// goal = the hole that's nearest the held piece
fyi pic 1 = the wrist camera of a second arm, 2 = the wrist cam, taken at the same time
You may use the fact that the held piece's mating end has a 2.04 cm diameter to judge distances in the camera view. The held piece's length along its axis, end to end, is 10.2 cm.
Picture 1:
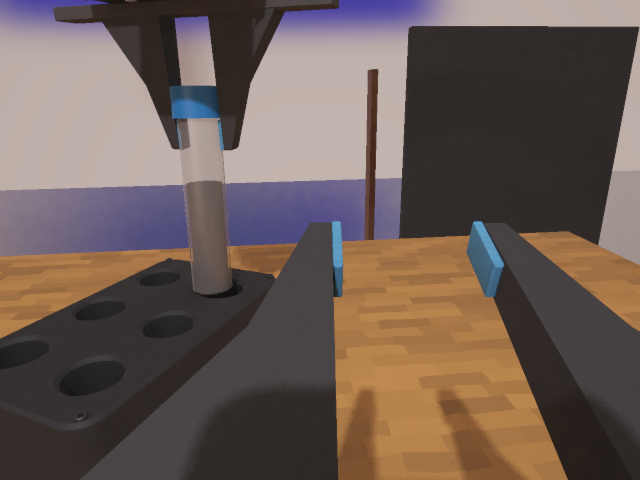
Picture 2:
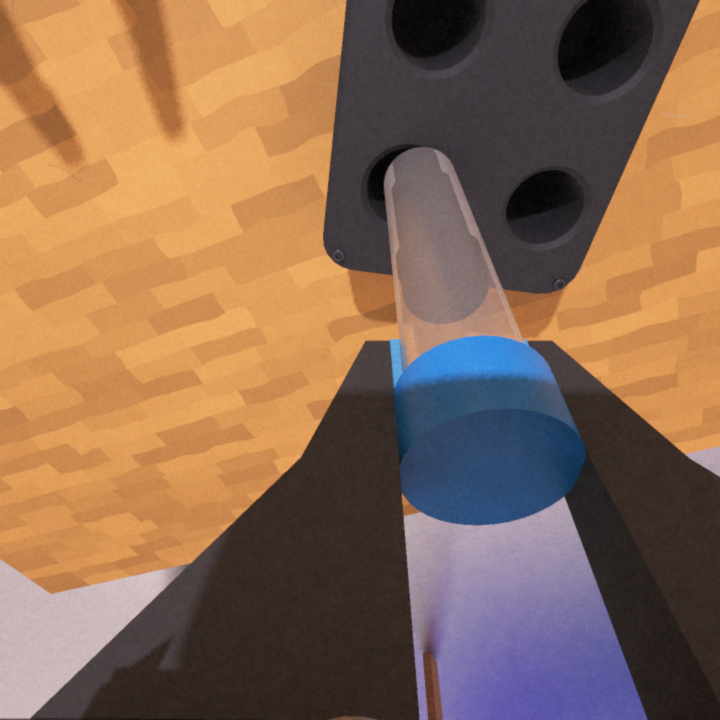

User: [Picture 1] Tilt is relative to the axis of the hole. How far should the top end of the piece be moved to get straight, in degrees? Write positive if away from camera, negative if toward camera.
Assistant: -2°
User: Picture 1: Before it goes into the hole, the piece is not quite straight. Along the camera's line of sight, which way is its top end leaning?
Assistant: Away from the camera
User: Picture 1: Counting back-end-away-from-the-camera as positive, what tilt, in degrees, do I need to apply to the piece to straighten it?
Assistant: -2 degrees
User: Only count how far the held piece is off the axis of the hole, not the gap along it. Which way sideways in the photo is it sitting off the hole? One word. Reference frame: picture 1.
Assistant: left
